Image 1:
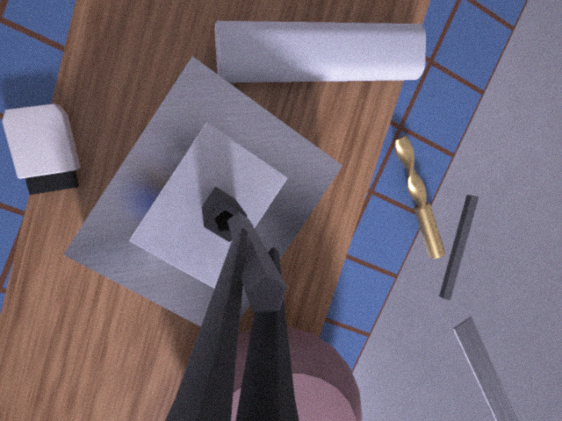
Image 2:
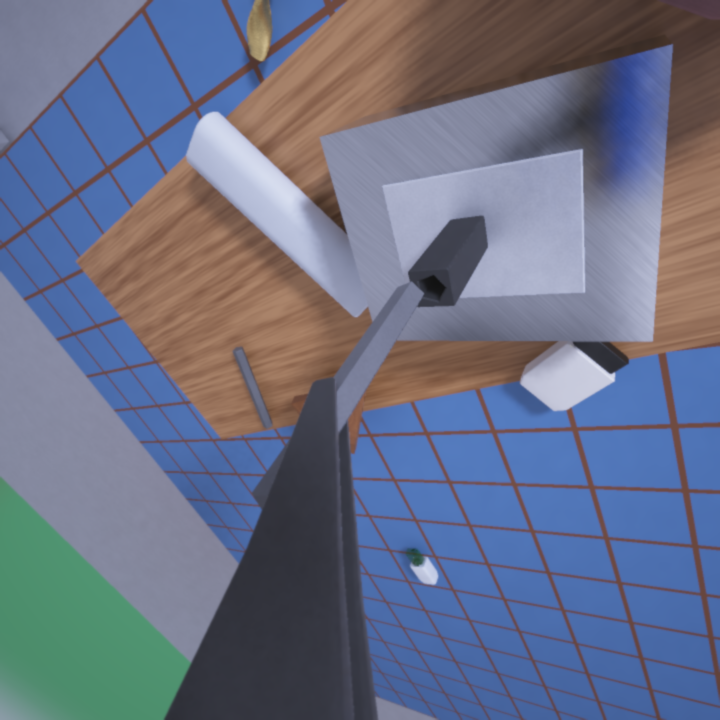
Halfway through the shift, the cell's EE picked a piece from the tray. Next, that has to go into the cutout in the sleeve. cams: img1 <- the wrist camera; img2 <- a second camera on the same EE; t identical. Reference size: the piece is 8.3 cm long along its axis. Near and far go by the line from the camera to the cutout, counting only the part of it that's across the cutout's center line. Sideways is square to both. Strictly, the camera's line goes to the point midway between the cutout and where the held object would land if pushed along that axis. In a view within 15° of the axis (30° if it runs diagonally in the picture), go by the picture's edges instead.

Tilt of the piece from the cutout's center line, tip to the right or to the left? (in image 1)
Right

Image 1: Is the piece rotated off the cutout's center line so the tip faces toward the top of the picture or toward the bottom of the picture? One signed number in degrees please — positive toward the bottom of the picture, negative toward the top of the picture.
+1.0

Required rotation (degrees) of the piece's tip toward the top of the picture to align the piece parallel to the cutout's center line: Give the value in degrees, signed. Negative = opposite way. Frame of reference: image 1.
+1.0

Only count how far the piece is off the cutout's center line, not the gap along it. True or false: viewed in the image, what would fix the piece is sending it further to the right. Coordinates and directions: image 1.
False

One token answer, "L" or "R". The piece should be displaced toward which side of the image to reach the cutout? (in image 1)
L

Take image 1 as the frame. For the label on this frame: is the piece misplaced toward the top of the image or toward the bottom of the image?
Top

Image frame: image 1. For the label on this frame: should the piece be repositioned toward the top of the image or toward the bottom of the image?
Bottom
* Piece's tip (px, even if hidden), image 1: (238, 223)
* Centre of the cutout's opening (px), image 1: (225, 220)
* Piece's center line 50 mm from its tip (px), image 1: (250, 254)
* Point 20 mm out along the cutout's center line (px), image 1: (229, 230)
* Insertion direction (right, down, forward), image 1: [-0.21, -0.17, 0.96]
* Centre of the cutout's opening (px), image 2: (431, 288)
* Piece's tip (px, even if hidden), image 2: (410, 293)
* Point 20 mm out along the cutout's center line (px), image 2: (410, 318)
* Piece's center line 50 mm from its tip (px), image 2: (344, 395)
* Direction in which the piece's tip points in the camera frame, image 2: [0.40, -0.60, 0.69]
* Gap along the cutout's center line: 9.4 mm
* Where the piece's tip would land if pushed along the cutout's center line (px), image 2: (420, 280)
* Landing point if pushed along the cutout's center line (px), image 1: (236, 218)
